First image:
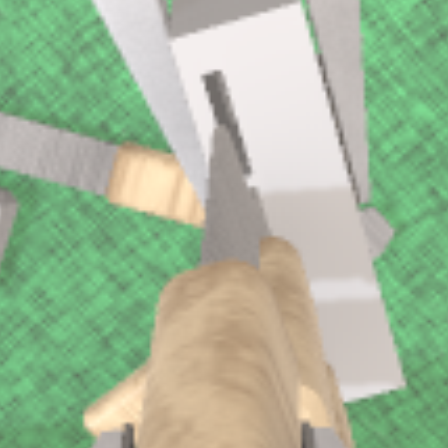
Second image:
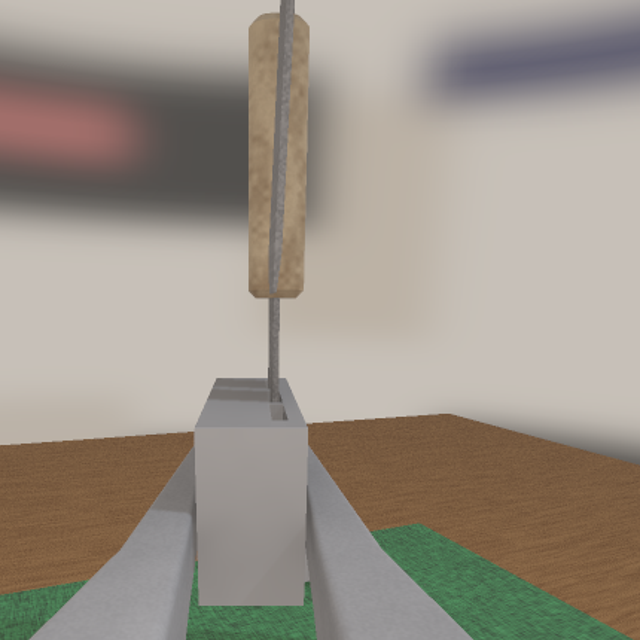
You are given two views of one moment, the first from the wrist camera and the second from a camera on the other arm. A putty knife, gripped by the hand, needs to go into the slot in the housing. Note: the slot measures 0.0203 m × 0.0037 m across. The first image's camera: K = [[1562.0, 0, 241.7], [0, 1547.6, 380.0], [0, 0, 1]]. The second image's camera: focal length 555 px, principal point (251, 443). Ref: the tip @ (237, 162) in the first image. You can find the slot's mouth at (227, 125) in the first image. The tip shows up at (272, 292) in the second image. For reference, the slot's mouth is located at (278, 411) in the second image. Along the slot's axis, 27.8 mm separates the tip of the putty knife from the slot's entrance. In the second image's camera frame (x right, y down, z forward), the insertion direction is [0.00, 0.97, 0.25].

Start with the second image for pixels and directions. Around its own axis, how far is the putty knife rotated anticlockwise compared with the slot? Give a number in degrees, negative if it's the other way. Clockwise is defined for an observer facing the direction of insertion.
2
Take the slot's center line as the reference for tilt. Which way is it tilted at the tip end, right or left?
left
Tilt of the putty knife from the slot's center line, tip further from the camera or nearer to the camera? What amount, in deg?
1 deg nearer
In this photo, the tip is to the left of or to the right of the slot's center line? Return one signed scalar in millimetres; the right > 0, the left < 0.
-1.5
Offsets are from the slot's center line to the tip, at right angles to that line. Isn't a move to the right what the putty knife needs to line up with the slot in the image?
Yes
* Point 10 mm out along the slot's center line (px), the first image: (228, 140)
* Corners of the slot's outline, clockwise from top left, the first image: (201, 75), (221, 69), (253, 174), (233, 180)
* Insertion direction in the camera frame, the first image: [-0.02, -0.42, 0.91]
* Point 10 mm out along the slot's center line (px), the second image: (278, 370)
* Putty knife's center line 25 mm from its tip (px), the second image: (278, 173)
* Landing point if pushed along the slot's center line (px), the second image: (271, 412)
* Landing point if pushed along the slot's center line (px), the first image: (234, 118)
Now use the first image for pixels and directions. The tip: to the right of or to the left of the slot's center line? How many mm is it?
1.3 mm right
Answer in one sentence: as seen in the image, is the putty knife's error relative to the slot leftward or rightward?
Its error is rightward.
